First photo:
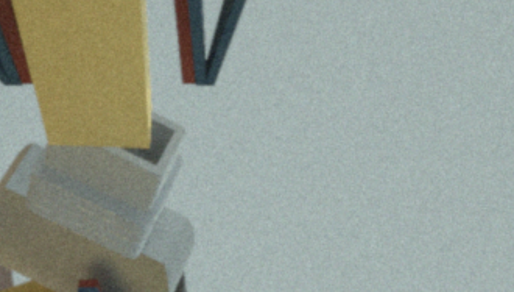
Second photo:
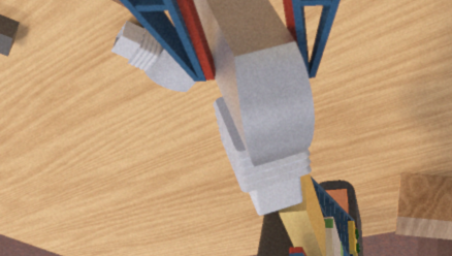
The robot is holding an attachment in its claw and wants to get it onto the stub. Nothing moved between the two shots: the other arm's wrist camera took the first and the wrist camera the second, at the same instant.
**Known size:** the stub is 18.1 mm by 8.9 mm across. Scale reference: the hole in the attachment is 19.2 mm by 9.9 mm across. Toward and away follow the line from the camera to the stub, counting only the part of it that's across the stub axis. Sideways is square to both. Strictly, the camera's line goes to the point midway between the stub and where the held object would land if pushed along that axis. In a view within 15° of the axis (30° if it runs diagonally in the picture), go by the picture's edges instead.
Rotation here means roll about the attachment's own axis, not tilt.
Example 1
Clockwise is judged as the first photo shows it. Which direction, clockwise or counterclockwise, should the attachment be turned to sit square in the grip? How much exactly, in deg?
22° counterclockwise
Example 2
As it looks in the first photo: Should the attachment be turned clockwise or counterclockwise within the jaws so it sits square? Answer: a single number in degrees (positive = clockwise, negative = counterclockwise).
-22
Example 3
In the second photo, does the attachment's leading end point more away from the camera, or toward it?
away
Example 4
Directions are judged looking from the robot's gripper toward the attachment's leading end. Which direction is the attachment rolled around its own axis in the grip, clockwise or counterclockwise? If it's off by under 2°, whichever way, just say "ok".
counterclockwise
